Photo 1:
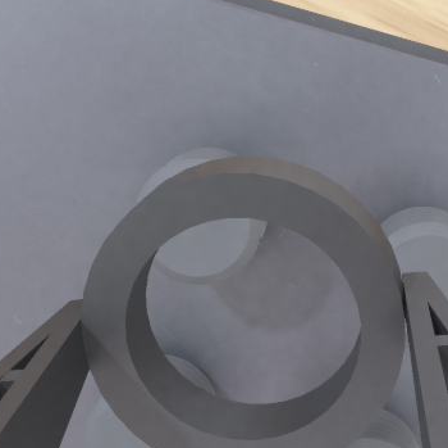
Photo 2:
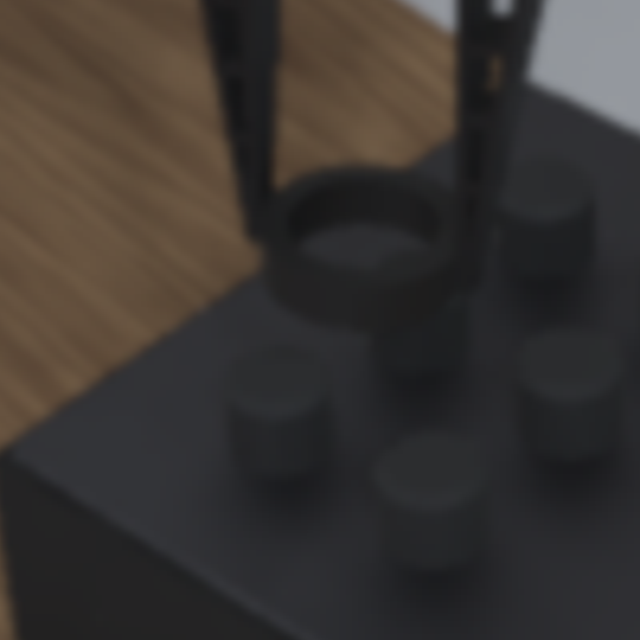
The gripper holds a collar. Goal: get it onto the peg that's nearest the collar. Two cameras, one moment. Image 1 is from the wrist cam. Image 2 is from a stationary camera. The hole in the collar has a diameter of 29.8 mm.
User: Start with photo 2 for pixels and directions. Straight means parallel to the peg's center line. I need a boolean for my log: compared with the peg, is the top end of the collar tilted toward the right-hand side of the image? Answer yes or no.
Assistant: yes
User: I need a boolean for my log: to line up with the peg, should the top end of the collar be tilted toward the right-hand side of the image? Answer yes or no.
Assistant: no
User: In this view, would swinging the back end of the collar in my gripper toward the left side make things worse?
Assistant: No
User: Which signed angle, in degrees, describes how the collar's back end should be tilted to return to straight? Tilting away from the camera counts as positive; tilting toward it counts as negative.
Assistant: -2.1°
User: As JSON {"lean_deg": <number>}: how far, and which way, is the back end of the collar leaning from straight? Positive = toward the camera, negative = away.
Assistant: {"lean_deg": -2.1}
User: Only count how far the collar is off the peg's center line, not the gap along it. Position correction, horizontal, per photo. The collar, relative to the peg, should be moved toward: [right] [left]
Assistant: Right
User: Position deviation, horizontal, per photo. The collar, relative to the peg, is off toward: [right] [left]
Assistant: Left
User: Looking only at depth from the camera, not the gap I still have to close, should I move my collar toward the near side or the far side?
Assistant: Toward the near side.
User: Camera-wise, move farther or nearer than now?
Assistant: Nearer
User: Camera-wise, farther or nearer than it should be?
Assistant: Farther
